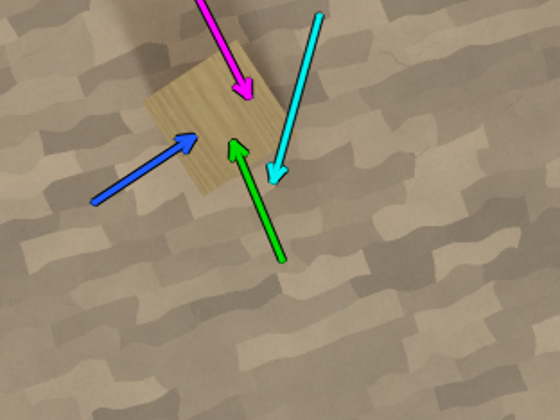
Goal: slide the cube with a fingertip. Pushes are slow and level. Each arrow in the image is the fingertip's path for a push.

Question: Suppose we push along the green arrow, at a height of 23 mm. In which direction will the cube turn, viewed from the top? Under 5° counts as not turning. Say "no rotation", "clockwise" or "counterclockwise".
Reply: no rotation
